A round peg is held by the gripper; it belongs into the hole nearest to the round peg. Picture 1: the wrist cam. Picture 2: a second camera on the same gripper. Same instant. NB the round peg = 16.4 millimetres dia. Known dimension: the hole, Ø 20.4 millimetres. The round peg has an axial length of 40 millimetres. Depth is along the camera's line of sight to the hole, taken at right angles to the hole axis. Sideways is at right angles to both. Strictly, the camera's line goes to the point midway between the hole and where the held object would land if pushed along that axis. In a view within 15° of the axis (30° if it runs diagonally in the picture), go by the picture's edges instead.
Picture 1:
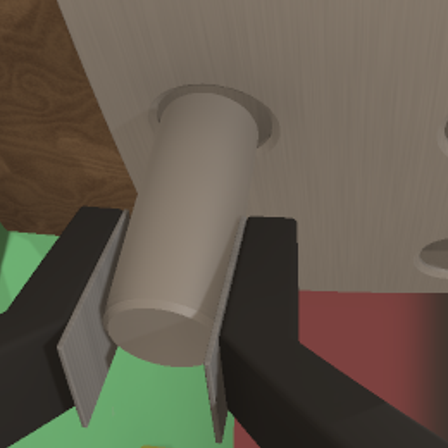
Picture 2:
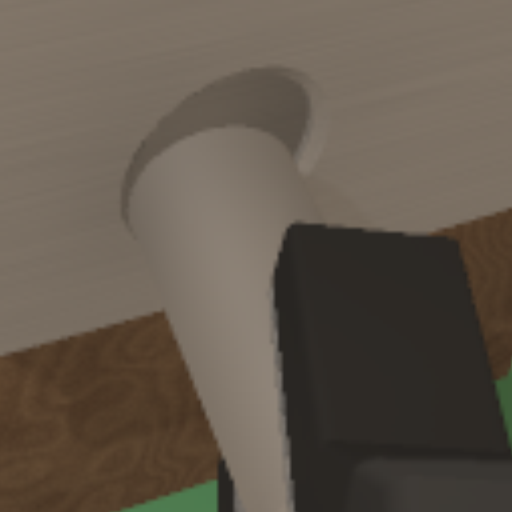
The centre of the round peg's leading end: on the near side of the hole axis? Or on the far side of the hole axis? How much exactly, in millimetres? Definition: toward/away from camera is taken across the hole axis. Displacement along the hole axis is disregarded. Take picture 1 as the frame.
Near side, 3.7 mm

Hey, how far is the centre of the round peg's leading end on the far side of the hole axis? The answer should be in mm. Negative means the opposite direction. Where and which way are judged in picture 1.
-3.7

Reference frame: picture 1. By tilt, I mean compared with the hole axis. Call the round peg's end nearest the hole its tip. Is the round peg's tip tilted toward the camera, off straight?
No.

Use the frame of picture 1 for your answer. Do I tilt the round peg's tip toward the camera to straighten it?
Yes.

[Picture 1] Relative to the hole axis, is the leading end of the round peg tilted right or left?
Right
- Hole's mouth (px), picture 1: [213, 126]
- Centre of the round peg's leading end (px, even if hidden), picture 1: [209, 127]
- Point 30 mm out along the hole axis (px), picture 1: [188, 288]
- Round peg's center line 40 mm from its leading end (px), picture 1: [163, 337]
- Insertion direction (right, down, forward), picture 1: [0.03, -0.78, 0.63]
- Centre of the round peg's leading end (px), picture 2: [209, 187]
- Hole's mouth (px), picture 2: [227, 162]
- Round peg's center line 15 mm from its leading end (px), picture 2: [261, 300]
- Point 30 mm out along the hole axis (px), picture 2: [398, 381]
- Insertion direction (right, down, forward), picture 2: [-0.46, -0.62, 0.64]
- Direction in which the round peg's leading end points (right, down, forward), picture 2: [-0.27, -0.64, 0.72]
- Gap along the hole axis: 2.9 mm
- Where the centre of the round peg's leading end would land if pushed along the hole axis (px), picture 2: [194, 168]
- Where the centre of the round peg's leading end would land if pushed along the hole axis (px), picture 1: [212, 113]

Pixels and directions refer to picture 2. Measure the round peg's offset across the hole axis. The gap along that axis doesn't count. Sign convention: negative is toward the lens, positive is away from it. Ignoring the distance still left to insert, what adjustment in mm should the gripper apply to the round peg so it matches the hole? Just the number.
2.4

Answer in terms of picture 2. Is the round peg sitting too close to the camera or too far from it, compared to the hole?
Too close
